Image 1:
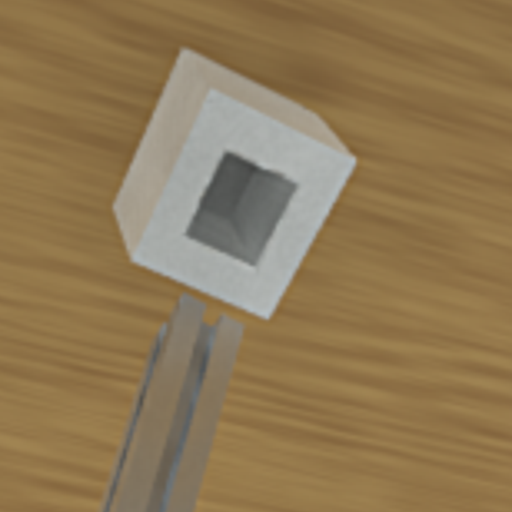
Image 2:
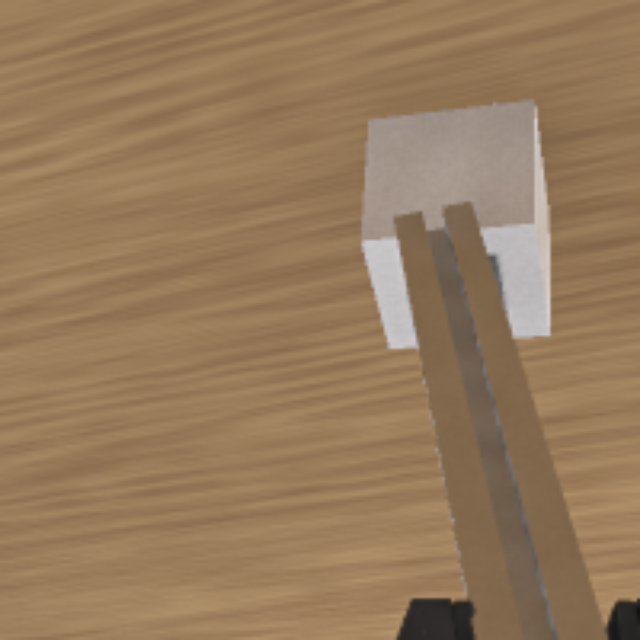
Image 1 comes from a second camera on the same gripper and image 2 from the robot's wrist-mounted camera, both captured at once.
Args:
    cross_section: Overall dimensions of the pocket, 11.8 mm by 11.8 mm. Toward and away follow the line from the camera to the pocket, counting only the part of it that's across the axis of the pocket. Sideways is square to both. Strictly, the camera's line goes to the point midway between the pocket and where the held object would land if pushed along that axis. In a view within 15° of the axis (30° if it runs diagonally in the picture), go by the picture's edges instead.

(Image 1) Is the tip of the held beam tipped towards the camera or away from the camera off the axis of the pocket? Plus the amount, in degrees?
7 degrees towards

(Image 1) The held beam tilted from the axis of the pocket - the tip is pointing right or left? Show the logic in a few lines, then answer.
Tip at [197, 333]
30 mm back along its center line: [151, 489]
If it were straight, that would be at [237, 431]
The difference has a component of 105.5 px left
At about 7.9 px/mm, that's 105.5 / 7.9 = 13.4 mm
Its back end leans asin(13.4 / 30) = 27° that way, so its tip points right
Final answer: Right

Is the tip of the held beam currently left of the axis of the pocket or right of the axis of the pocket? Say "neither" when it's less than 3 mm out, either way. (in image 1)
Left

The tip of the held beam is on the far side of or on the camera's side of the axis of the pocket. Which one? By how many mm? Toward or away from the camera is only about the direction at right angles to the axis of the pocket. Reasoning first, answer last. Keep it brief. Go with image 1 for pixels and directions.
Image 1: tip at [197, 333], pocket at [241, 211]
Image 2: tip at [438, 245], pocket at [458, 289]
Let g be the gap along the axis, d the offset away from image 1's camera, and s the offset to the right in image 1
s ≈ -12.3 mm
In image 1 it looks 9.8 mm out along the axis: 0.38 g + 0.92 d + 0.08 s = 9.8
In image 2 it looks -5.6 mm out along the axis: 0.76 g - 0.3 d + 0.58 s = -5.6
Solving: g = 5.7 mm, d = 9.4 mm
Final answer: 9.4 mm to the far side

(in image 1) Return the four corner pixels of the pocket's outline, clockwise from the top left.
[226, 151], [299, 186], [255, 268], [184, 237]

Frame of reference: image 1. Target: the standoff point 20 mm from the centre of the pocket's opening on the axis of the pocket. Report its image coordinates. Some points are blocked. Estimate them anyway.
[272, 265]

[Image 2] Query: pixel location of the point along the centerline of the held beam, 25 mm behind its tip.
[458, 325]

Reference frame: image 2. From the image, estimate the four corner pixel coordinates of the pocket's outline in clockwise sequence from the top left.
[409, 265], [496, 256], [506, 313], [422, 320]

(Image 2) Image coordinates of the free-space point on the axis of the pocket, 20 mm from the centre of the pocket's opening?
[455, 406]

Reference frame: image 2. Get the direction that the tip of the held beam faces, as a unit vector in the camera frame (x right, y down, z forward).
[0.00, -0.54, 0.84]

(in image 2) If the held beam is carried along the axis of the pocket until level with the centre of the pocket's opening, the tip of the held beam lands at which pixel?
[439, 212]

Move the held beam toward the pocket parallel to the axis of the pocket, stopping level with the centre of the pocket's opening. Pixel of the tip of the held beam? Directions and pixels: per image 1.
[191, 316]

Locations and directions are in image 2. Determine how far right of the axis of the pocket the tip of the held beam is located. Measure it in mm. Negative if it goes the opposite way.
-2.9

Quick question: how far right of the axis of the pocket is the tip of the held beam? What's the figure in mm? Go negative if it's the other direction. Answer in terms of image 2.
-2.9
